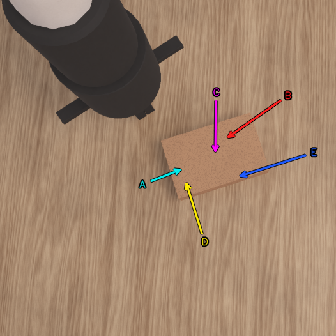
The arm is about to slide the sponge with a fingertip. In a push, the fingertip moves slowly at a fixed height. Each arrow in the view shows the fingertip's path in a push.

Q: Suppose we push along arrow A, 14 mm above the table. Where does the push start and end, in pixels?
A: From [151, 181] to [180, 169]

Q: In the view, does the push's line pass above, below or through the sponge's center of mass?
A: Through it

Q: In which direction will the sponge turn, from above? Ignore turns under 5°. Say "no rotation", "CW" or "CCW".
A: no rotation
